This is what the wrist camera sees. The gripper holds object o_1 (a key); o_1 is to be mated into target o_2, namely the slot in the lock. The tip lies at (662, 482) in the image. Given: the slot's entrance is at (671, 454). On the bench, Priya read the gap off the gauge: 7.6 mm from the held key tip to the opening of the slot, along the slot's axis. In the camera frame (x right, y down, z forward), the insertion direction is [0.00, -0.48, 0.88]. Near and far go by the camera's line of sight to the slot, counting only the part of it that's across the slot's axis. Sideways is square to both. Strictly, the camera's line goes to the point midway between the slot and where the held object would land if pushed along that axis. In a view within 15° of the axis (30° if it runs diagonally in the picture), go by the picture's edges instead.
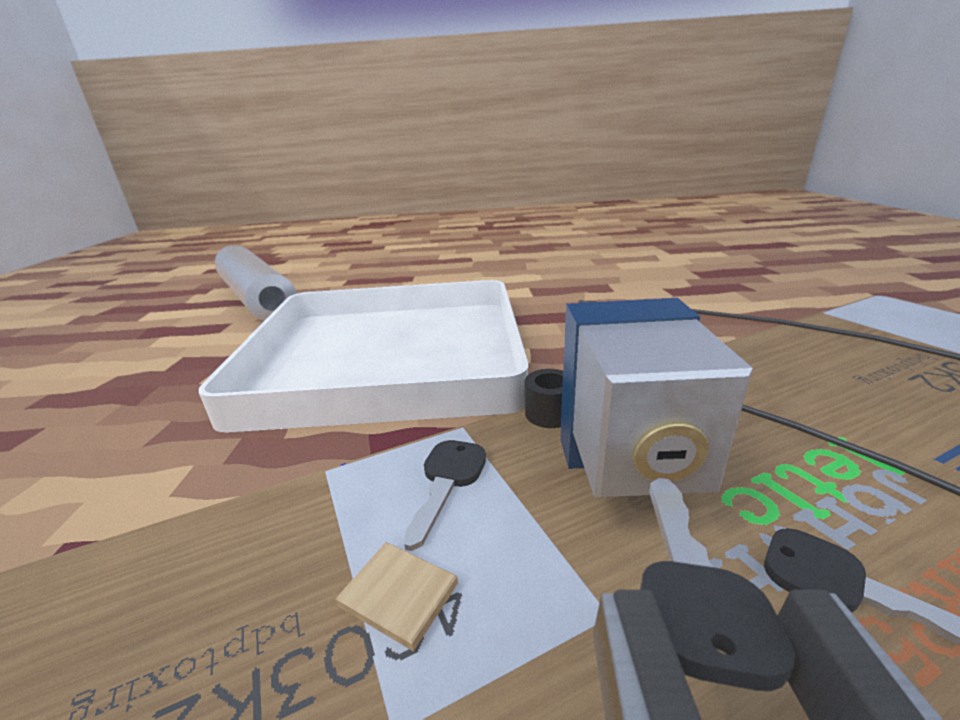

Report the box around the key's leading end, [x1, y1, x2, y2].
[657, 478, 668, 487]

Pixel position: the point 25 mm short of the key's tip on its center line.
(684, 544)

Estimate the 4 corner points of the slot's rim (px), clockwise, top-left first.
(657, 451), (687, 449), (685, 458), (656, 460)

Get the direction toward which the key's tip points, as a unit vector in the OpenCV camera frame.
[0.19, -0.33, 0.92]

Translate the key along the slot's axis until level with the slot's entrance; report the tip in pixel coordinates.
(653, 464)

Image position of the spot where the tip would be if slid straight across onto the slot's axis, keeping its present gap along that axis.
(682, 472)

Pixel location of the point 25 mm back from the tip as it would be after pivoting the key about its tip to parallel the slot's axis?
(703, 558)

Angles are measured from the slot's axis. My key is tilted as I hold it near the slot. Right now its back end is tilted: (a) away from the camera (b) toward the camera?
b

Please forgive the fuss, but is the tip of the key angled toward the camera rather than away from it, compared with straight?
No

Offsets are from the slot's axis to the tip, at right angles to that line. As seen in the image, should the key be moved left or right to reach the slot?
Right

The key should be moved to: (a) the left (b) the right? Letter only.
b

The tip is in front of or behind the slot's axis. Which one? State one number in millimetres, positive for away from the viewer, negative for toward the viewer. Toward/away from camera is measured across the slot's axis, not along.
+1
